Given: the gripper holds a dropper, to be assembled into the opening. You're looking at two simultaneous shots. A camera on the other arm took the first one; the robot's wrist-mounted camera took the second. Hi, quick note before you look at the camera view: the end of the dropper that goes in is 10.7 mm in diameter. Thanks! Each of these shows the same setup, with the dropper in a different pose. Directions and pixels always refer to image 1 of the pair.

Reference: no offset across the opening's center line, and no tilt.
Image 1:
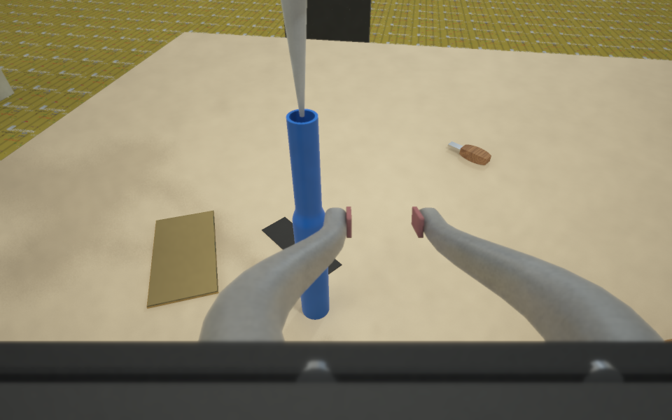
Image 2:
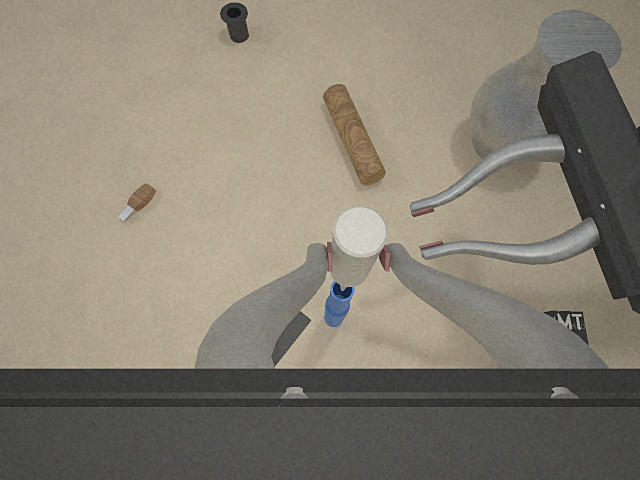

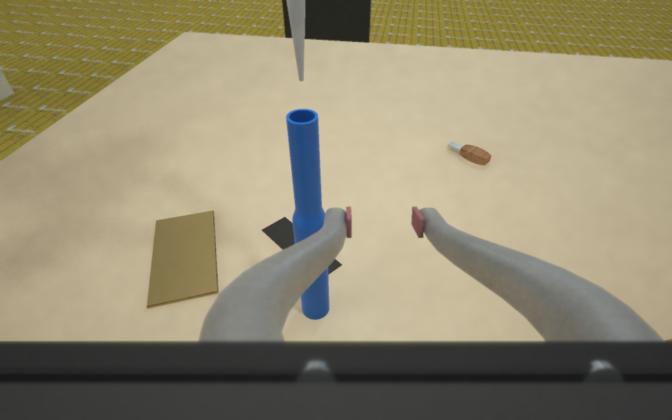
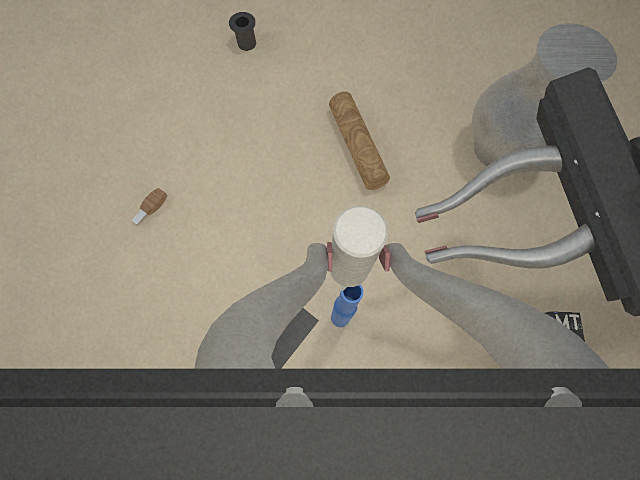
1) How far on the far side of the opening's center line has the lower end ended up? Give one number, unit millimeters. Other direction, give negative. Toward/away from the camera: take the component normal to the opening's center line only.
7.2

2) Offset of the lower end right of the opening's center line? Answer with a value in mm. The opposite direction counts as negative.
0.8

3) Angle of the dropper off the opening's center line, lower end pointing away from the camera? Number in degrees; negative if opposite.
0

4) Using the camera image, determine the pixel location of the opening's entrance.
(302, 116)

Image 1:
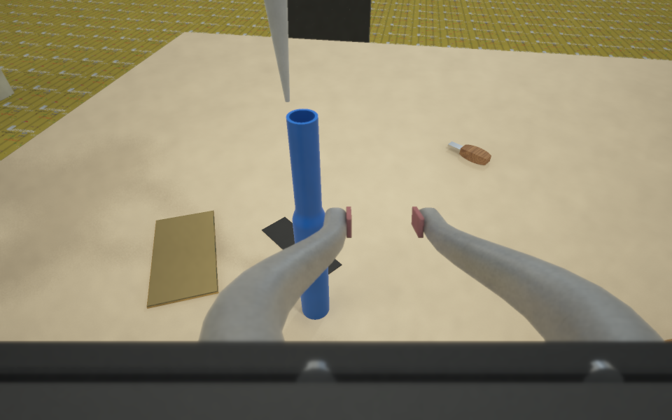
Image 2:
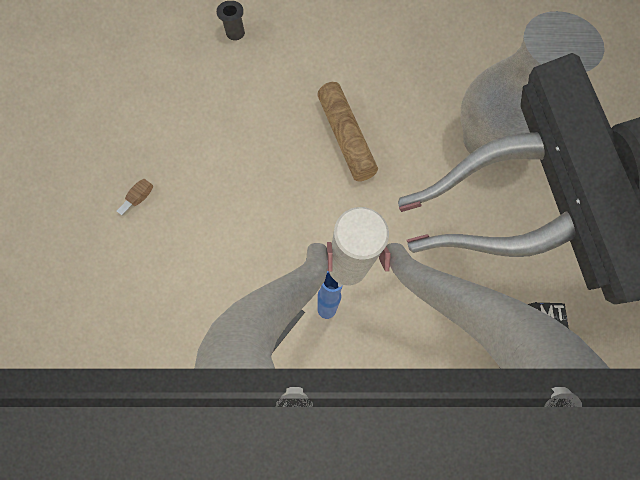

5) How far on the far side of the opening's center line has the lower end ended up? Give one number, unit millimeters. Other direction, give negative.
-2.5

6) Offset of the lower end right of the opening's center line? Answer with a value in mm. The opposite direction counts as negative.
-5.9

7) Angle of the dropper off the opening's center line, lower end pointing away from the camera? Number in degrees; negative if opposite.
0

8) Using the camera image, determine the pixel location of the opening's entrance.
(302, 116)

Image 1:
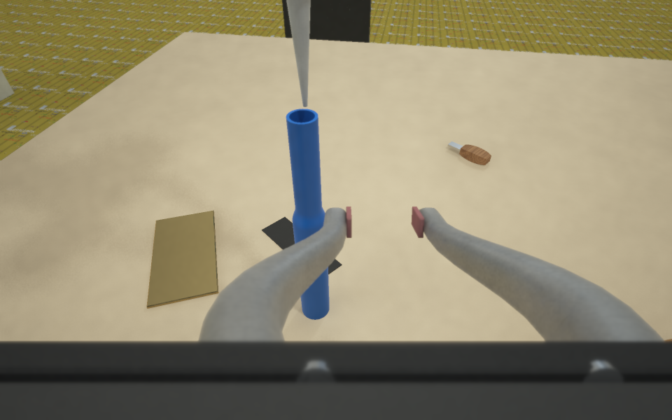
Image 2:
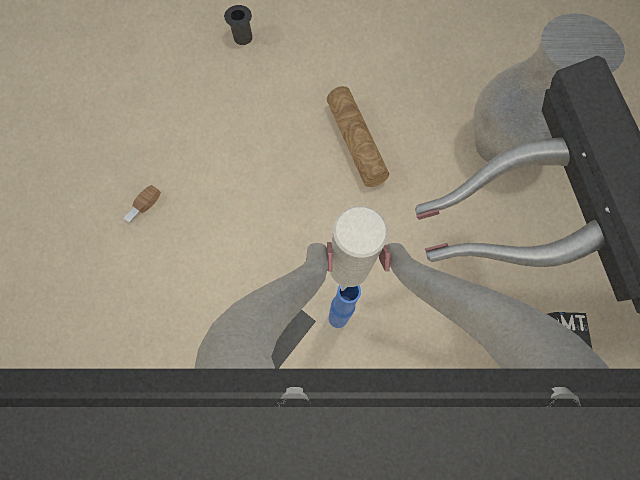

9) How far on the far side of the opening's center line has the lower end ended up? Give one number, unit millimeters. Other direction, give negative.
4.0

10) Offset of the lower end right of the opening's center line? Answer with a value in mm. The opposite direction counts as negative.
1.8

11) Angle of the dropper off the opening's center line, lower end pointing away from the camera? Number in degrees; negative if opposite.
0

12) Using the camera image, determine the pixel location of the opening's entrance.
(302, 116)

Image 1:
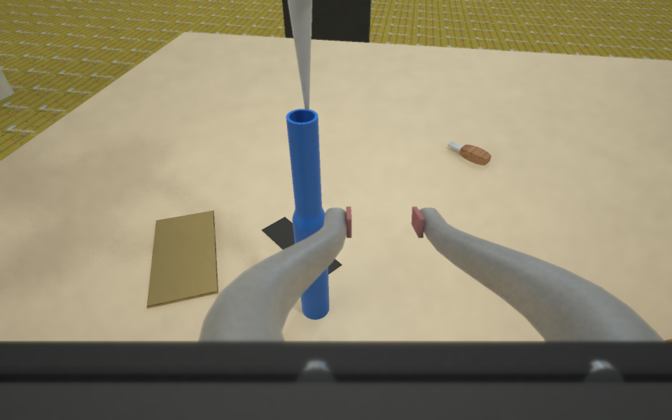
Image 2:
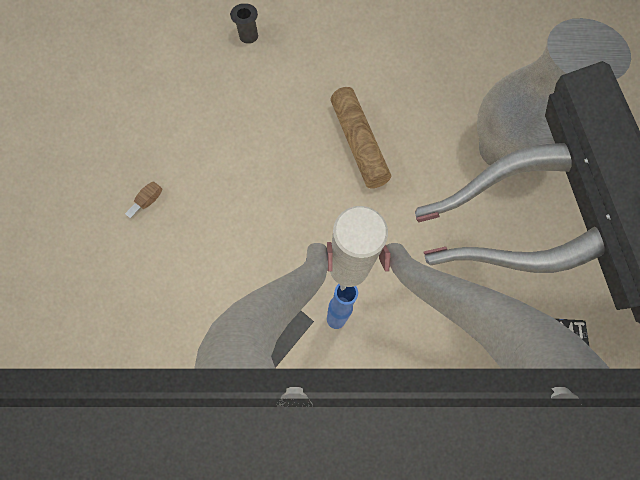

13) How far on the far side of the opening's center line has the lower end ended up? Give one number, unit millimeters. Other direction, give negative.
2.0

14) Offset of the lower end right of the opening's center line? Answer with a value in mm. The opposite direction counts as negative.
2.5

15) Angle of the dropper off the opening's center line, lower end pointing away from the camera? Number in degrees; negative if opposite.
0

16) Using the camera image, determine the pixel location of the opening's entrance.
(302, 116)
